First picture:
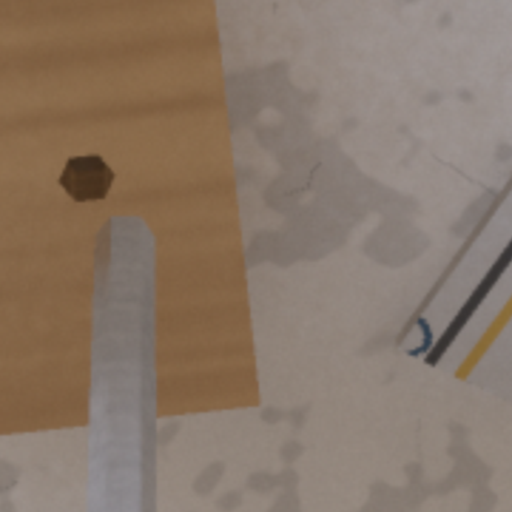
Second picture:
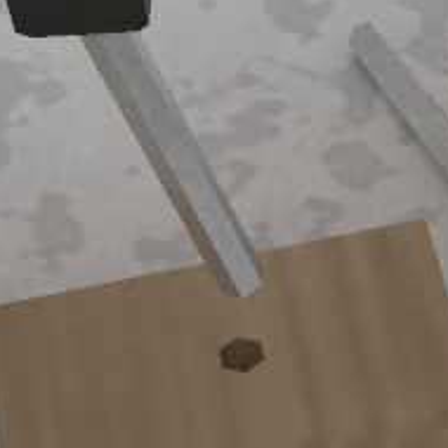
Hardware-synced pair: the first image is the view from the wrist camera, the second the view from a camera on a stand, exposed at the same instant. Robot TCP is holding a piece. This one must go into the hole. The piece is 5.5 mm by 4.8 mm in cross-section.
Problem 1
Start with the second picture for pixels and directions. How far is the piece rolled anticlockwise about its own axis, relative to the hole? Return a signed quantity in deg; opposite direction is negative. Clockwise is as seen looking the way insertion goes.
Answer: -10

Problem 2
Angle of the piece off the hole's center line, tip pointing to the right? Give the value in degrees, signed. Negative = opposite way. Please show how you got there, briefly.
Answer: Tip at [244, 282]
30 mm back along its center line: [137, 85]
If it were straight, that would be at [201, 78]
The difference has a component of 64.5 px to the left
At about 9.92 px/mm, that's 64.5 / 9.92 = 6.5 mm
Its back end leans asin(6.5 / 30) = 13° that way, so its tip points to the right
Final answer: 13

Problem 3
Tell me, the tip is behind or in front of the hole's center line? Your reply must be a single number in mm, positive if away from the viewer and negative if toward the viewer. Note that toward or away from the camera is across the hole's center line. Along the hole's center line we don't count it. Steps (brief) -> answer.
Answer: The second picture: tip at [244, 282], hole at [241, 354]
The first picture: tip at [124, 233], hole at [86, 178]
Let g be the gap along the axis, d the offset away from the second picture's camera, and s the offset to the right in the second picture
s ≈ 2.0 mm
In the second picture it looks 7.8 mm out along the axis: 0.68 g + 0.73 d = 7.8
In the first picture it looks 3.4 mm across the axis (right is positive): -0.99 d - 0.12 s = 3.4
Solving: g = 15.4 mm, d = -3.7 mm
Final answer: -3.7

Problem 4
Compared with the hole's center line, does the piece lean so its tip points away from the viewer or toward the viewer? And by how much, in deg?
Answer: Toward, 3°

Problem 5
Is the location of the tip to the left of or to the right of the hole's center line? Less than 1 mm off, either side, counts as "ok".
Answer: Right

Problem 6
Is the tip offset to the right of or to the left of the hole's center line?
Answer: Right
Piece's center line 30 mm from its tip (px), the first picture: [121, 487]
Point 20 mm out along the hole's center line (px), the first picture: [88, 281]
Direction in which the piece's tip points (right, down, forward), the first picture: [0.02, -0.60, 0.80]
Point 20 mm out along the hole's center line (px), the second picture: [215, 235]
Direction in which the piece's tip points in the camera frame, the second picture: [0.27, 0.63, 0.73]
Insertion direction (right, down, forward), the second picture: [0.05, 0.65, 0.76]
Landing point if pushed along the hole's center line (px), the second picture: [263, 373]
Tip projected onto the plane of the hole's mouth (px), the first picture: [121, 156]

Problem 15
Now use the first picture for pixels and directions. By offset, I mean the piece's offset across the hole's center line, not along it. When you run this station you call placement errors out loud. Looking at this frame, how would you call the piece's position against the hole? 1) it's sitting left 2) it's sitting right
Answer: 2

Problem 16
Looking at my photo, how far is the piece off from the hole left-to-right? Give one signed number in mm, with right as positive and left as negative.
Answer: +3.5 mm
